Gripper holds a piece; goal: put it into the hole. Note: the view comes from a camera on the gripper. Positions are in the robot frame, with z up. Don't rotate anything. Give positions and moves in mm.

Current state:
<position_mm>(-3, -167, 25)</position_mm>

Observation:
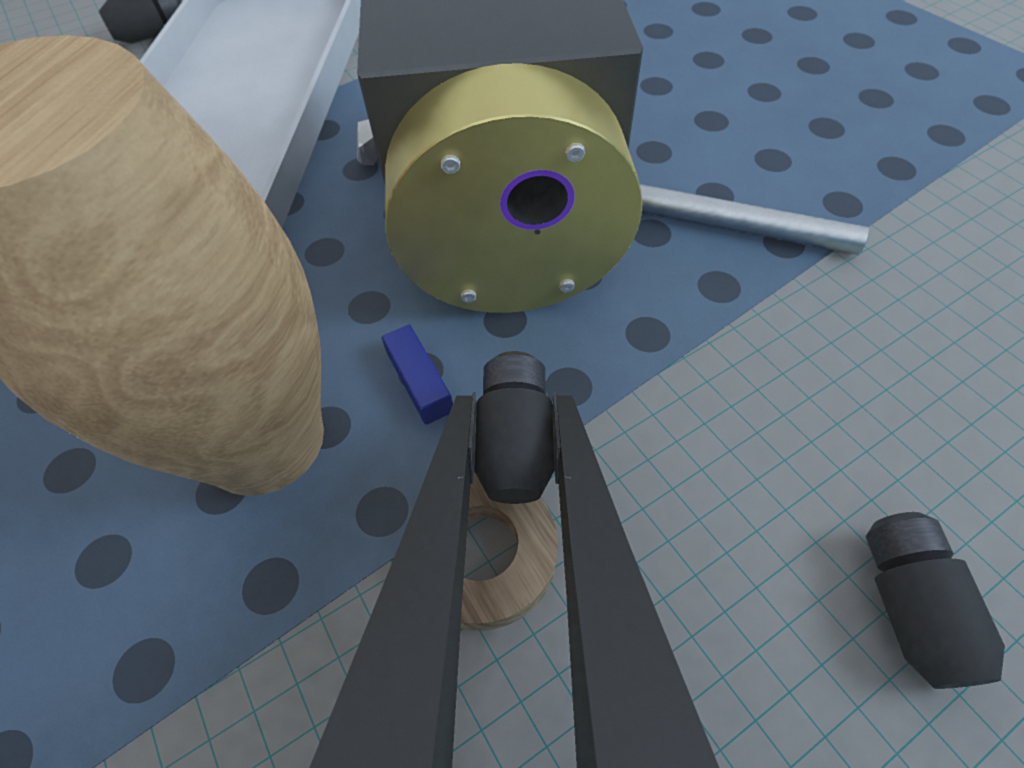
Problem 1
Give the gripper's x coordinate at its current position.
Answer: -3 mm
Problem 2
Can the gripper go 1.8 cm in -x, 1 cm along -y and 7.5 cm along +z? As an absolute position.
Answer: (-21, -177, 100)
